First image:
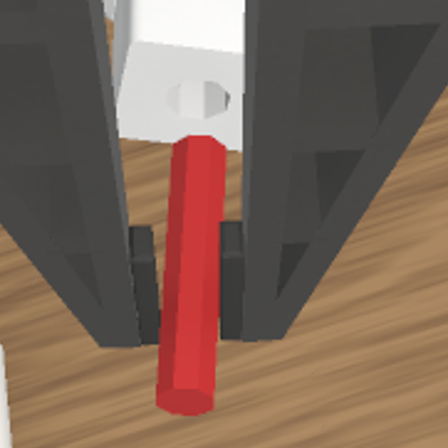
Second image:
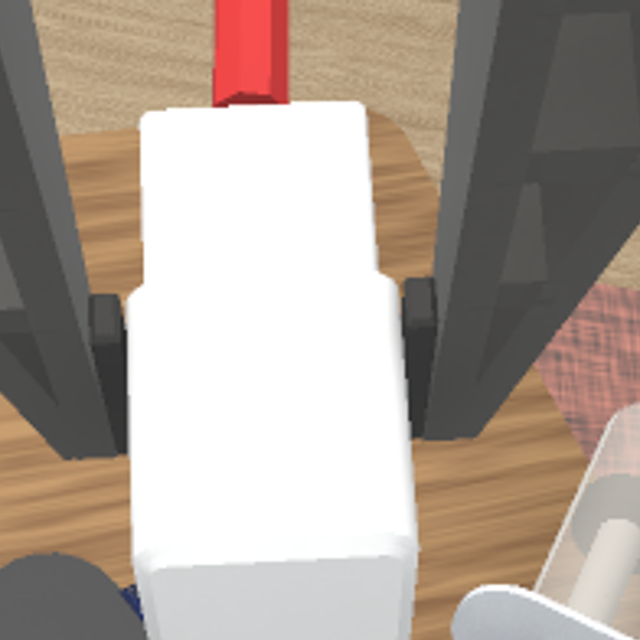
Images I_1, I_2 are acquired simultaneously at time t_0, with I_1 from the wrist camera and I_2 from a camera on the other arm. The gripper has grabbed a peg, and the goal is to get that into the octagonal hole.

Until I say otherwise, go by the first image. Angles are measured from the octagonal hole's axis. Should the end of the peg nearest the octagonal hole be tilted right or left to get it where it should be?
left
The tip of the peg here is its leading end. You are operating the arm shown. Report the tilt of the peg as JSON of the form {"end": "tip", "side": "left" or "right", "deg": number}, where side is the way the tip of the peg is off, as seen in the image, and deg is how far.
{"end": "tip", "side": "right", "deg": 2.7}
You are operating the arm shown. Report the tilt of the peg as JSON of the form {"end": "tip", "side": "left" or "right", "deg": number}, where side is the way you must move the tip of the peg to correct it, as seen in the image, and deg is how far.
{"end": "tip", "side": "left", "deg": 2.7}
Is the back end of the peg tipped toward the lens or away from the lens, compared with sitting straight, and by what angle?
Toward the lens, 3.5°
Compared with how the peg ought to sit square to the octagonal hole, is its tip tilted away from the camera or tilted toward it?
Away from the camera
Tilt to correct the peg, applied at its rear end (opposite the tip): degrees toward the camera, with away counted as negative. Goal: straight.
-3.5°
